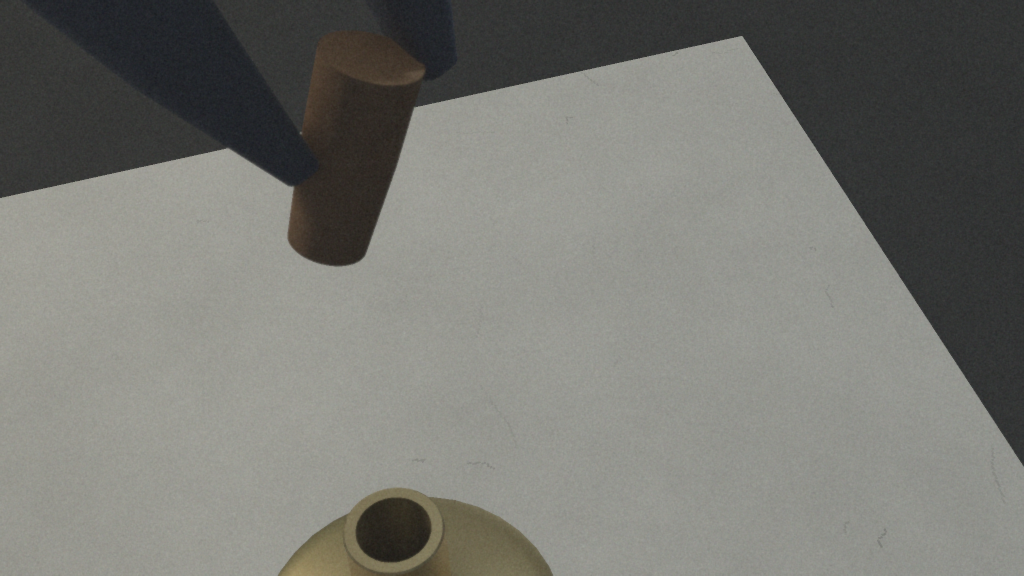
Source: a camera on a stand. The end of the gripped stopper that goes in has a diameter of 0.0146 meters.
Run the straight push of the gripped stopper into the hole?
Not yet. Tilt the gripped stopper's top 19.9° to the left and 9.2° toward the viewer, pivoting on its lower end. Move the gripped stopper 2.0 mm to the right and 1.4 mm toward the viewer. Then push it straight in.

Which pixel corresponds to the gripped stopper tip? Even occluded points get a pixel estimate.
(327, 242)

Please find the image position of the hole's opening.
(393, 529)

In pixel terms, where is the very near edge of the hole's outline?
(399, 561)

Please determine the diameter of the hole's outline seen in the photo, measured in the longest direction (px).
77 px

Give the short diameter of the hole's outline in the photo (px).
64 px

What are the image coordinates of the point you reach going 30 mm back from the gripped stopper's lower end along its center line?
(368, 70)

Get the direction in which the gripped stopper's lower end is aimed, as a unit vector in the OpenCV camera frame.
[-0.27, 0.79, 0.55]

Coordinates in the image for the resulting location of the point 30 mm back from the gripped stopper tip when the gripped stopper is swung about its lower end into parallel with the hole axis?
(298, 91)

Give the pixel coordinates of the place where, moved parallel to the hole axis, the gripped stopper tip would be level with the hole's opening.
(382, 525)
